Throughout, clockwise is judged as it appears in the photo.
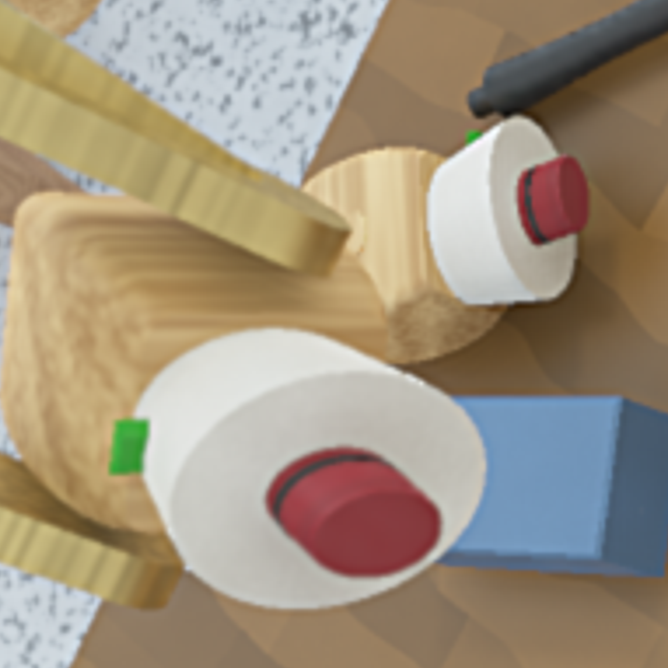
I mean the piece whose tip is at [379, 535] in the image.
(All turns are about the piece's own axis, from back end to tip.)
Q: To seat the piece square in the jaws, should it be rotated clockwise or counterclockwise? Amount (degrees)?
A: 20 deg clockwise
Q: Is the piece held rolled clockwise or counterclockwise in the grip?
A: Counterclockwise
